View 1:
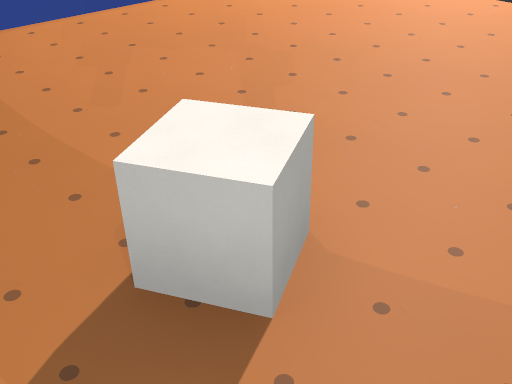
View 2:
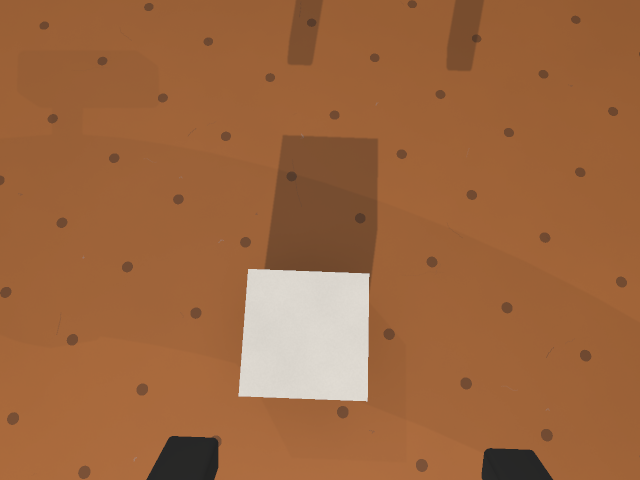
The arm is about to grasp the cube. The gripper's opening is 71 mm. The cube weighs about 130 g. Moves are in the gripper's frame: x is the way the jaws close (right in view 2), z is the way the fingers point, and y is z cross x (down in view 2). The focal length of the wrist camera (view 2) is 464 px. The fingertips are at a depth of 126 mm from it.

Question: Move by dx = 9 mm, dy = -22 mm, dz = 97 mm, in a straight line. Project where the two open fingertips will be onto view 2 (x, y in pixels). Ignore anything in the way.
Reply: (284, 277) and (435, 283)

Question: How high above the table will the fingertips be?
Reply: 37 mm

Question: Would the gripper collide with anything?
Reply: Yes.

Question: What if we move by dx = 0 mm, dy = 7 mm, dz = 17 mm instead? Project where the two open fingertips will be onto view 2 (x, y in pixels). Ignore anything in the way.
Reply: (231, 435) and (460, 444)

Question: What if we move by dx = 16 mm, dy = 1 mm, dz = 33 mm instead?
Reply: (288, 394) and (496, 402)
